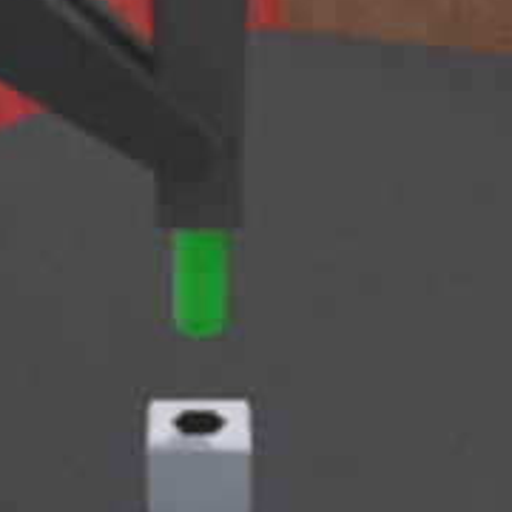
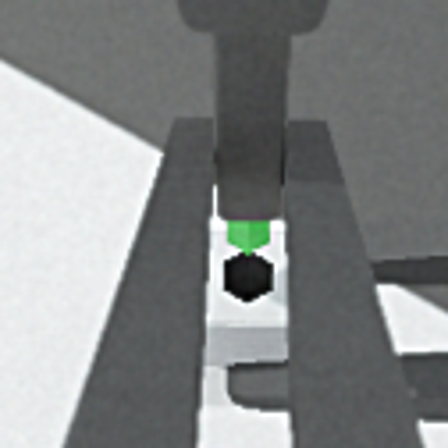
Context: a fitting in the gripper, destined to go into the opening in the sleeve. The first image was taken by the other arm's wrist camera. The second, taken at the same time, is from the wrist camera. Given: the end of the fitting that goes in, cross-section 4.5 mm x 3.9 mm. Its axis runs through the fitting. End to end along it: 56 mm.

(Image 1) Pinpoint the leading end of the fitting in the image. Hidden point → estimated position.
(199, 326)
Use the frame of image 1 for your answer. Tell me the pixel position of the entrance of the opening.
(199, 422)
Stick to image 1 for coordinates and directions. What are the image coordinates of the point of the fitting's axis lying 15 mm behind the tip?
(199, 166)
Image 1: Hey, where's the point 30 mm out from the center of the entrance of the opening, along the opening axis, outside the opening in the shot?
(199, 109)
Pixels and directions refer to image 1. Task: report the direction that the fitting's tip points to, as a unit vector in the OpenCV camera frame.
[0.00, 0.87, 0.49]
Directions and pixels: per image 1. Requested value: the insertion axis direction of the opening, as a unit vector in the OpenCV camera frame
[0.00, 0.87, 0.49]
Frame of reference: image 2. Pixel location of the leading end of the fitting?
(248, 232)
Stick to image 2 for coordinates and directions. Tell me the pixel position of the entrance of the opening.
(247, 276)
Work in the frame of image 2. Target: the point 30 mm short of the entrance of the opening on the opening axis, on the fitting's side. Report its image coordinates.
(250, 127)
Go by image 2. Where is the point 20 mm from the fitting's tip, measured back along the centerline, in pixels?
(250, 126)
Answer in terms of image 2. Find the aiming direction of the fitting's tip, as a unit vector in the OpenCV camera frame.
[0.00, 0.56, 0.83]
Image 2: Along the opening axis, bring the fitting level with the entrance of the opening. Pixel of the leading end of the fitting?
(247, 276)
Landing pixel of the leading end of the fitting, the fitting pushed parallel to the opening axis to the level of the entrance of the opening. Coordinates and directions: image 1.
(199, 422)
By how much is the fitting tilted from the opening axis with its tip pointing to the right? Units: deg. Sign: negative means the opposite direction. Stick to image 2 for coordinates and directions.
0
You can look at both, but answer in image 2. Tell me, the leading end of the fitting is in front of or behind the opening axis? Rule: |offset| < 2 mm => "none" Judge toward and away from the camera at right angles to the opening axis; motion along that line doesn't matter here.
none
